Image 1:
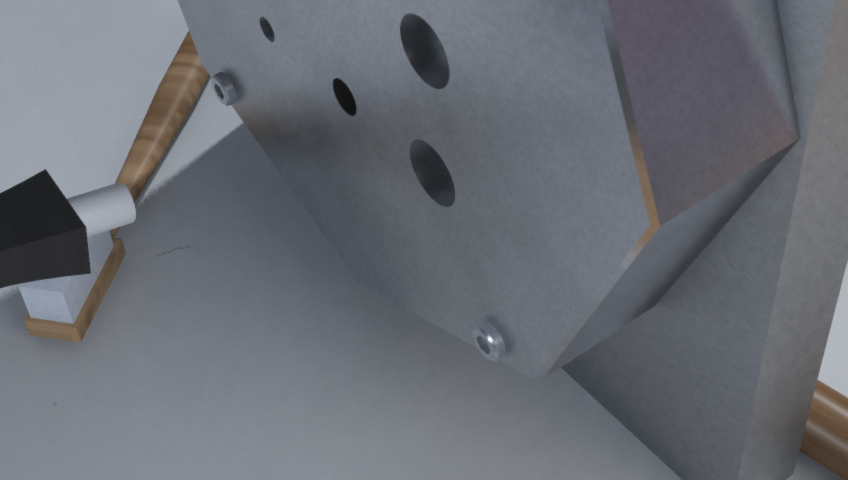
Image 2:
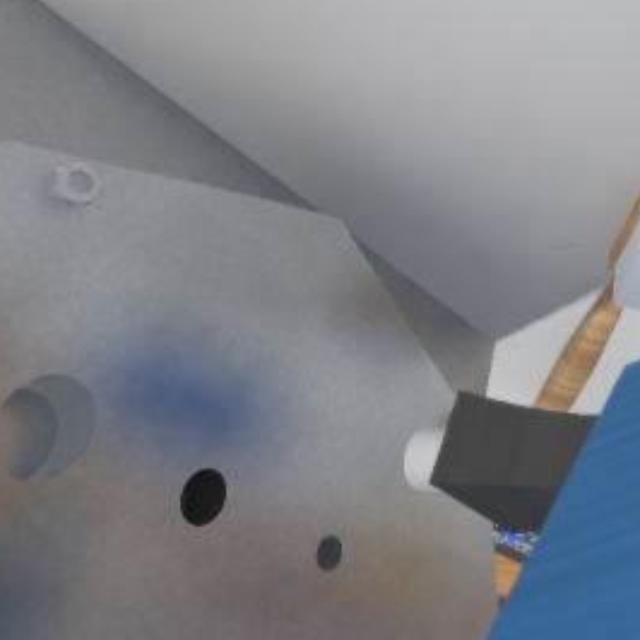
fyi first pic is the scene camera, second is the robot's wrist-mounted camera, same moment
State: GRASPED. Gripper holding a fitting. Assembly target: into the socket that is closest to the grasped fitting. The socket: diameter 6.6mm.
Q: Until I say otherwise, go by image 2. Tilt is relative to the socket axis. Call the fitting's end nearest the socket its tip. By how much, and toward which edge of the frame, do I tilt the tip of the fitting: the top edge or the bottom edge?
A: 10° toward the bottom edge
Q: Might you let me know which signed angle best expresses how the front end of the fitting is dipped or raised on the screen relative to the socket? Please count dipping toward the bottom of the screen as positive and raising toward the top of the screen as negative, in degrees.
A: -10°
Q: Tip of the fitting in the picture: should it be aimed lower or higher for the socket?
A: lower
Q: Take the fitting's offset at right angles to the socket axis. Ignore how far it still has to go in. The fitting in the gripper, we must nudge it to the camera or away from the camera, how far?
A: To the camera, 1.7 mm.
